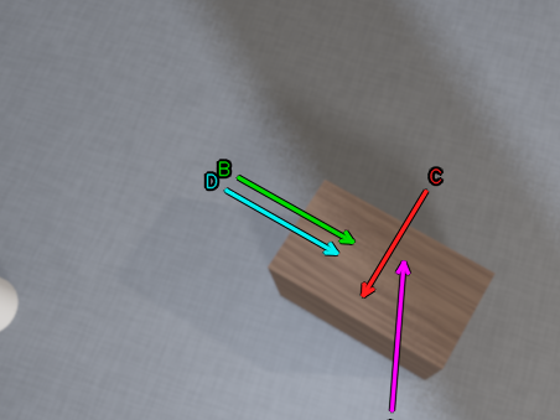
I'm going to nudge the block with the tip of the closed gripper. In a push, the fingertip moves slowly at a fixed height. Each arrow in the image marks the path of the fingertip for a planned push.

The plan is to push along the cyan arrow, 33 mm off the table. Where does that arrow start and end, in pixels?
From [226, 190] to [336, 253]

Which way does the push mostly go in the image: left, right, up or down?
right

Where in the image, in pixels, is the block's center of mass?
[377, 285]

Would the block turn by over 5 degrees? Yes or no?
No
